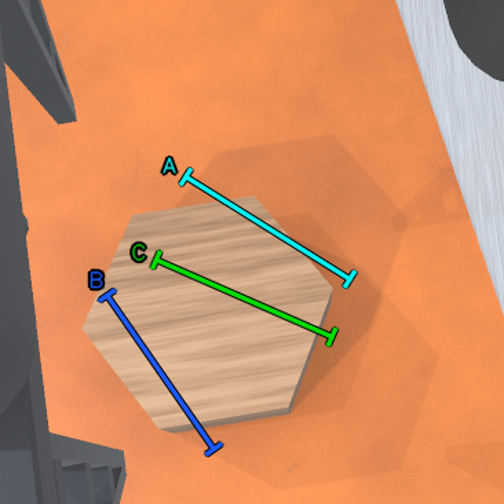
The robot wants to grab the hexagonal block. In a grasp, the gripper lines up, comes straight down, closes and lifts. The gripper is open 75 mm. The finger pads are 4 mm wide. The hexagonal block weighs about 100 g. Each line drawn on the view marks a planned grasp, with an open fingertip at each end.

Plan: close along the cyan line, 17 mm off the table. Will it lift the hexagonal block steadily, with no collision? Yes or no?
No
